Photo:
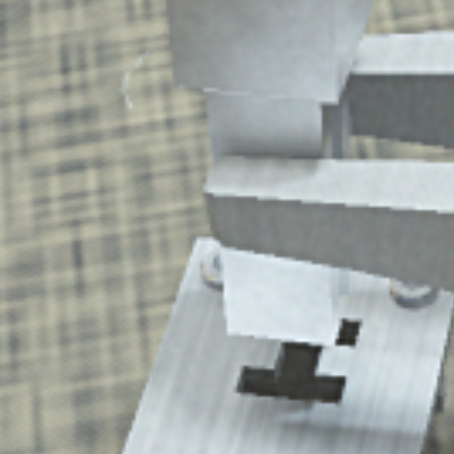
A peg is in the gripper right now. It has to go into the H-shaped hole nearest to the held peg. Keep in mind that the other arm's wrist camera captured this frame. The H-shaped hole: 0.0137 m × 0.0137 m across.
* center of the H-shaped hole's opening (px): [299, 356]
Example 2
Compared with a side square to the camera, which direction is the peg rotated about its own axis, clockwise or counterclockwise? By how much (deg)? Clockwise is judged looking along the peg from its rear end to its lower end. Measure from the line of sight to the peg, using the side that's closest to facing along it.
16 degrees clockwise
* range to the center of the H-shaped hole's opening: 28.3 cm
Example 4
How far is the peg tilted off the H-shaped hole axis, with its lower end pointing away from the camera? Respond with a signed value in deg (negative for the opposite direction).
-6
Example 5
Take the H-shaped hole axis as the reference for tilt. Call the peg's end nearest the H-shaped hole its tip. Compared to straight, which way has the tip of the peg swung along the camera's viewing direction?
Toward the camera
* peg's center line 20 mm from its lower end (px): [284, 178]
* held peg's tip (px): [293, 303]
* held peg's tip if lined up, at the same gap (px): [291, 309]
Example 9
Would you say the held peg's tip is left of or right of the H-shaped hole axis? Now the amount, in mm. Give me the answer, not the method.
0.4 mm right
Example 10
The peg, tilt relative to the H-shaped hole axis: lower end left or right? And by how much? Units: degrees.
4 degrees left
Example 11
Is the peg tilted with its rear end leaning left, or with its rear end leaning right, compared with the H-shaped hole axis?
right
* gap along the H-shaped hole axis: 9.2 mm
